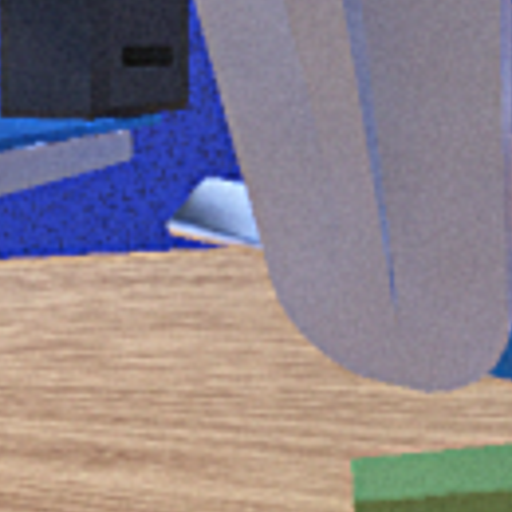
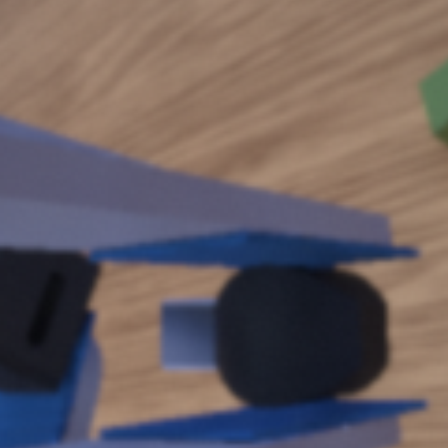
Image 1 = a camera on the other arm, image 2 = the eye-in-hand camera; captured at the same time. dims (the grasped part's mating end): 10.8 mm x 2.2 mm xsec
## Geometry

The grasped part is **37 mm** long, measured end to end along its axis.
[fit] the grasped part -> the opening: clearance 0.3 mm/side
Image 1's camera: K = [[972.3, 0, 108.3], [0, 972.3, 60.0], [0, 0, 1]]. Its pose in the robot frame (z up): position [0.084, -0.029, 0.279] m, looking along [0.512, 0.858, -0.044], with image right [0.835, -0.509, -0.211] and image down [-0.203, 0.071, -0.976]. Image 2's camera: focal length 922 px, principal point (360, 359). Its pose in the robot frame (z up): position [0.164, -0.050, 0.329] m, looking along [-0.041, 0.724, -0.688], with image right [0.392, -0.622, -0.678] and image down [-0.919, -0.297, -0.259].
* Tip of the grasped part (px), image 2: (165, 335)
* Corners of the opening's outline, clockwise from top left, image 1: (121, 45), (174, 44), (174, 66), (121, 69)
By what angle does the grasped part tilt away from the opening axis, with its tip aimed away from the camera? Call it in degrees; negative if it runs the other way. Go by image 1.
-1
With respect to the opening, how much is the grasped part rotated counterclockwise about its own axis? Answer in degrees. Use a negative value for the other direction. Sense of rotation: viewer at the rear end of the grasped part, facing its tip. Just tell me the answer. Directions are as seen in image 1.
+26
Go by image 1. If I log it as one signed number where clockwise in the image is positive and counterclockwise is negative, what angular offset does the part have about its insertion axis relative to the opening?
-26°
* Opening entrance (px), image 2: (46, 309)
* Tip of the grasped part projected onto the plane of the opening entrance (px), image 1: (171, 203)
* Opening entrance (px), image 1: (148, 56)
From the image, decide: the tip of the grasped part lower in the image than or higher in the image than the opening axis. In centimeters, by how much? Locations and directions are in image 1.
Lower, 1.80 cm
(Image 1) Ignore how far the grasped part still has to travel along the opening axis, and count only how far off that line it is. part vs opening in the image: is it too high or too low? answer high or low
low
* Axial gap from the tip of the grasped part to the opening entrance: 0.27 cm
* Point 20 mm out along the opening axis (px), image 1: (298, 55)
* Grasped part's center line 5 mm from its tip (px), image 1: (224, 212)
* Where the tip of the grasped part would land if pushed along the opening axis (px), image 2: (153, 335)
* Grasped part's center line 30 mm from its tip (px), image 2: (331, 334)
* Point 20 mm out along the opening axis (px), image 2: (144, 301)
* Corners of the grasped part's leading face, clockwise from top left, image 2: (159, 302), (169, 302), (171, 367), (161, 368)
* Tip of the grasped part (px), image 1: (189, 205)
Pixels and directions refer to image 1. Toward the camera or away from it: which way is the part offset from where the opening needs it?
Away
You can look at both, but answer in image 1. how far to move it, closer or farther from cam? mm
closer, 6.5 mm
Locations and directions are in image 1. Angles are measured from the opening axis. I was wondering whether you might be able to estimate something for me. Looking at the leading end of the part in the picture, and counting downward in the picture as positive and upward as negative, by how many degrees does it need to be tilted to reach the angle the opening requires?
+5°
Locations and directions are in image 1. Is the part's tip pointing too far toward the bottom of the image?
No
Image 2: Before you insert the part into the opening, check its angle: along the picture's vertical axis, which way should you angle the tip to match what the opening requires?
Down
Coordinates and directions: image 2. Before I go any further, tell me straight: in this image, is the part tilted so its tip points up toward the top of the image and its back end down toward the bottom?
Yes
